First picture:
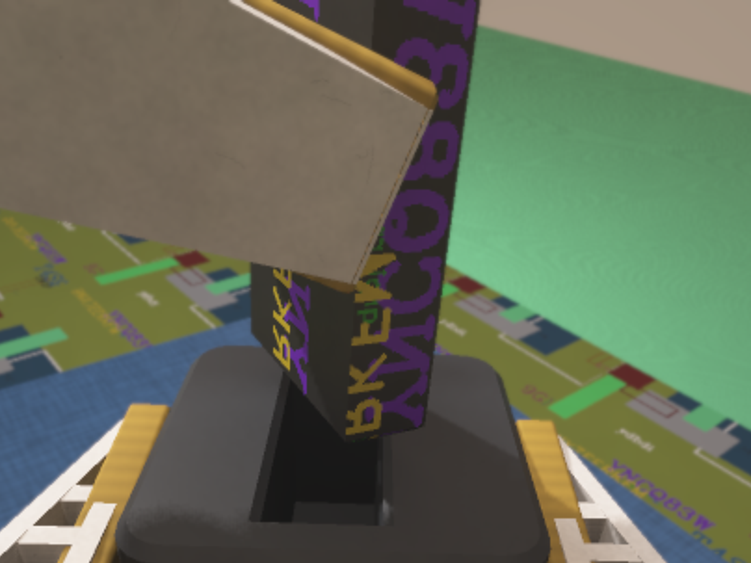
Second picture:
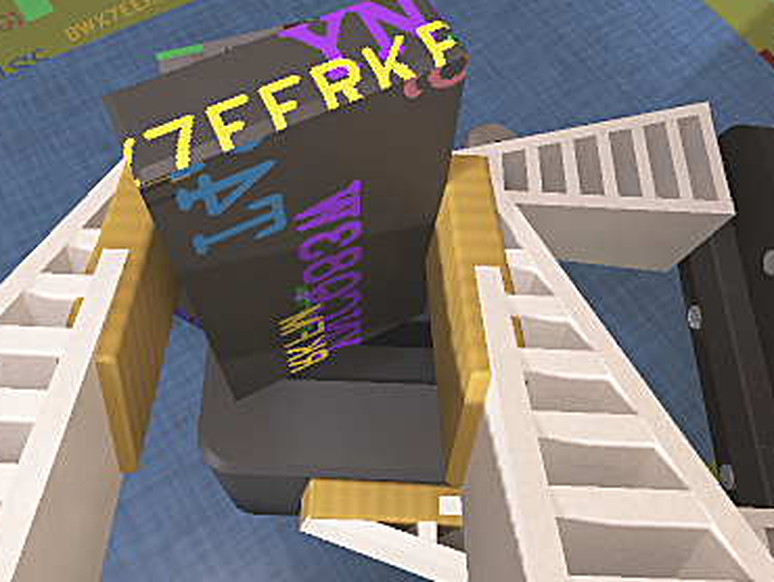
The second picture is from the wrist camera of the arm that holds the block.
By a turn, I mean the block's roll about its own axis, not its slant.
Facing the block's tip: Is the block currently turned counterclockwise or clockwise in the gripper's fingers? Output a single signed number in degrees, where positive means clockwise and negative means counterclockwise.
27

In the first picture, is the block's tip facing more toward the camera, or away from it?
Away

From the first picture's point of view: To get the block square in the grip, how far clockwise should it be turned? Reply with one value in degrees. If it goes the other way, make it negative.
27

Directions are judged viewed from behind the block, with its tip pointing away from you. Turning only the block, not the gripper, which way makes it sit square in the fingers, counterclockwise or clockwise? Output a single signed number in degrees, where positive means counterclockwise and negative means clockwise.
-27
